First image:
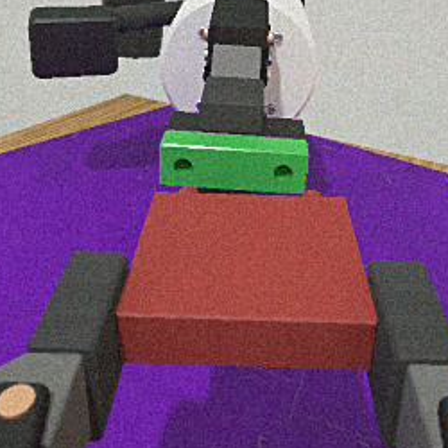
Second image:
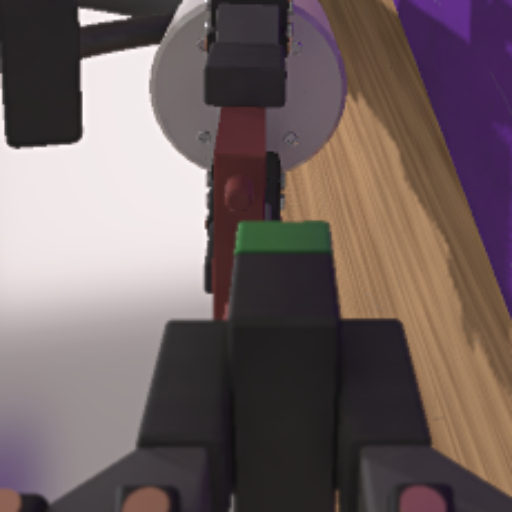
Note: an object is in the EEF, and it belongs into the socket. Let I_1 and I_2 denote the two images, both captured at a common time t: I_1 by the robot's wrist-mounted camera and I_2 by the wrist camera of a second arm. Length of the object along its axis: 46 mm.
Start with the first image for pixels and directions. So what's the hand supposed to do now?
Twist the object 2° clockwise, as seen from its rear end. Move the object 5.0 mm left and 9.7 mm farther from the camera. Then slide it straight in.
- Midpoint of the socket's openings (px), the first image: (233, 170)
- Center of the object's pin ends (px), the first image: (249, 196)
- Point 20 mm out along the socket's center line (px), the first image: (229, 209)
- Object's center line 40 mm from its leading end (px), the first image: (246, 318)
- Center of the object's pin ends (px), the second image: (237, 267)
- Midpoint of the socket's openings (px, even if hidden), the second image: (284, 337)
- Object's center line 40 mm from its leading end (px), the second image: (242, 178)
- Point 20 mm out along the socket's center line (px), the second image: (284, 267)
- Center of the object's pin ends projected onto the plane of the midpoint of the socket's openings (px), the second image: (226, 362)
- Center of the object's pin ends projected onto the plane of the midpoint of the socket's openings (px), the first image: (251, 142)
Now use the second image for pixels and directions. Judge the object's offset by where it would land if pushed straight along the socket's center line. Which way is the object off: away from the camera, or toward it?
away
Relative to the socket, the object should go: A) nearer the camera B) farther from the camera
A
